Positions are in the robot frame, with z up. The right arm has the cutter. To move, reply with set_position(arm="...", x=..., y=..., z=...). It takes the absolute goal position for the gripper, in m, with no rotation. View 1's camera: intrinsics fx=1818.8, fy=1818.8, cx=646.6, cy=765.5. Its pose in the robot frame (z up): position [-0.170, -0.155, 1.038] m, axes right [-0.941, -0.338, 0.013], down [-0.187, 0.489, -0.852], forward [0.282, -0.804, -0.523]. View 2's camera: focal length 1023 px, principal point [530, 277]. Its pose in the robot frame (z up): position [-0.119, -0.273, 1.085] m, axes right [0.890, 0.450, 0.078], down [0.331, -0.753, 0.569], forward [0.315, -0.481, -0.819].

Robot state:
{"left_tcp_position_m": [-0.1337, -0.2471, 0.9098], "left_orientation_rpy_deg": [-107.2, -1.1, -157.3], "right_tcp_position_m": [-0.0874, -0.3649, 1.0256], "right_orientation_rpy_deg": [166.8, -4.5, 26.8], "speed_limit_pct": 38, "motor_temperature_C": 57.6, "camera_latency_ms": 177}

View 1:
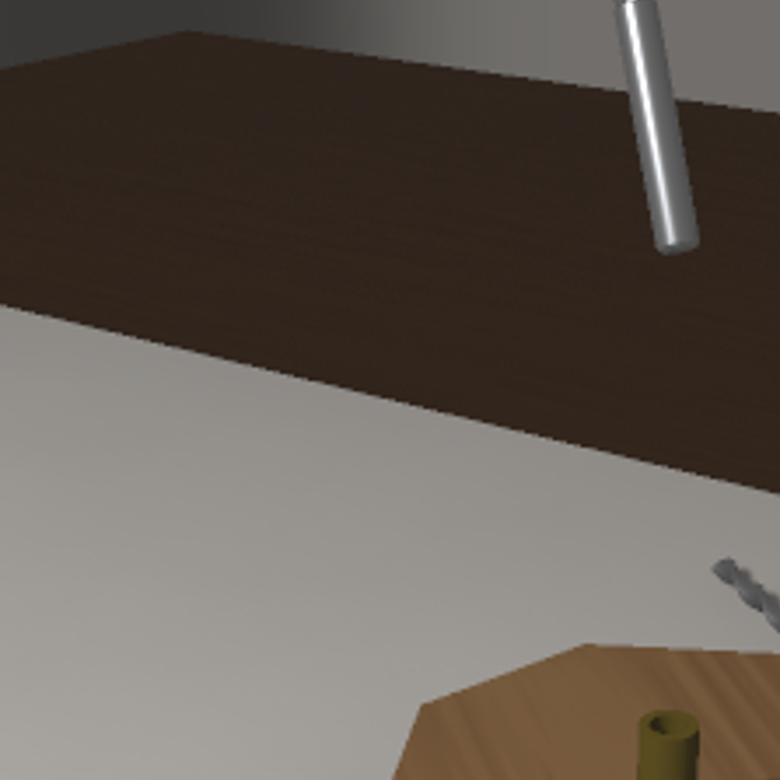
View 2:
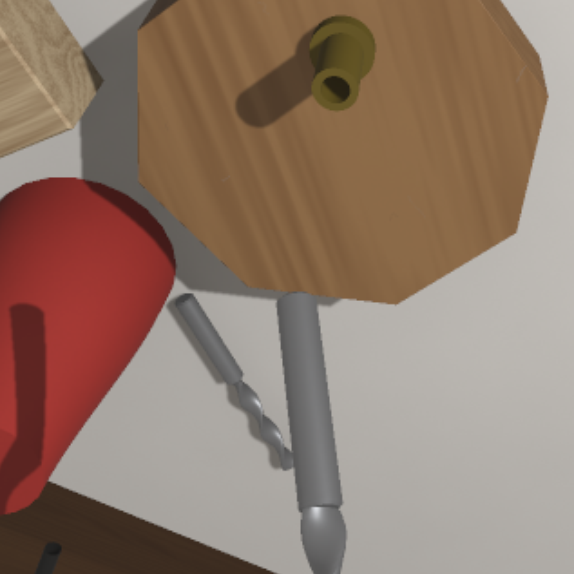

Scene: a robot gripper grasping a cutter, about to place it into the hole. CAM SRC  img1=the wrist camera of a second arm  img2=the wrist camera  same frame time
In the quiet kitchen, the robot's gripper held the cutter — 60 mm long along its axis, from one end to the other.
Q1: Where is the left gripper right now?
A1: [-0.1337, -0.2471, 0.9098]
